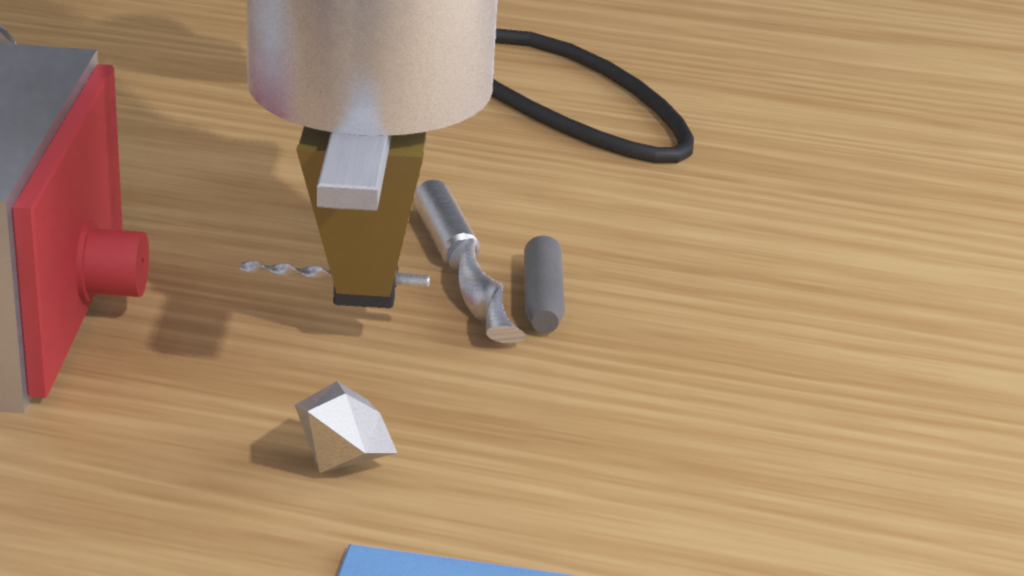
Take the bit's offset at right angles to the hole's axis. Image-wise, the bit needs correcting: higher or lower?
Lower
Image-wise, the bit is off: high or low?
High
